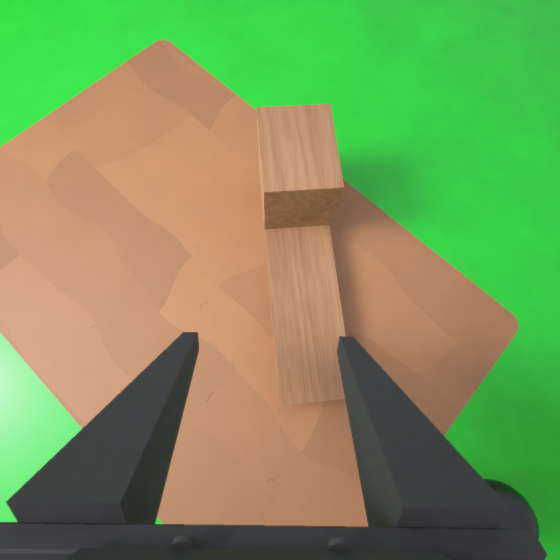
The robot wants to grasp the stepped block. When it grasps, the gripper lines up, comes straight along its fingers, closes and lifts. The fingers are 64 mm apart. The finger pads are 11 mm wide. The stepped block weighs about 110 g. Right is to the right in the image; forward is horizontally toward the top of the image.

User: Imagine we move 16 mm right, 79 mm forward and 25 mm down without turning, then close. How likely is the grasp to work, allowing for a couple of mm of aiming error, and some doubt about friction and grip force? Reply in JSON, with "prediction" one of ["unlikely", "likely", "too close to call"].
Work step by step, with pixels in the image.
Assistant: Open fingertips: [243, 212] and [349, 216]
Their height above the table: 30 mm
Way in: clear.
The fingers overlap it by 7 mm from their tips.
They meet a corner or a slope.
That's too steep for friction to hold.
Answer: {"prediction": "unlikely"}

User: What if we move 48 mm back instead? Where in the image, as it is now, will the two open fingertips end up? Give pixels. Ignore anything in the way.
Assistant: [190, 457] and [343, 460]

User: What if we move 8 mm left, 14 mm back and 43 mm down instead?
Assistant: [197, 373] and [310, 376]
